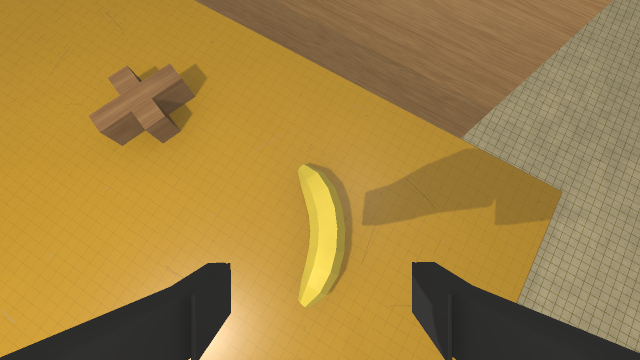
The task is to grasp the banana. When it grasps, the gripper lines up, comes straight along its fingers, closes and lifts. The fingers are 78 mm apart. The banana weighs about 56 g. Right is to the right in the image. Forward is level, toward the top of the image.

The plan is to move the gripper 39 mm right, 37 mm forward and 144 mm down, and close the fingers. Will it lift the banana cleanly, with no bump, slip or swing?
No

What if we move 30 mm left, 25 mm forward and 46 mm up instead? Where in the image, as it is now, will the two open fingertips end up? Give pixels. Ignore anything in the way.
(99, 214) and (349, 213)

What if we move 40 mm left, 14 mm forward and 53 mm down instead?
(191, 256) and (320, 256)

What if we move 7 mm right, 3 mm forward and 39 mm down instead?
(263, 277) and (404, 276)

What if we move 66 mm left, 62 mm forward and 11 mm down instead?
(118, 159) and (269, 158)
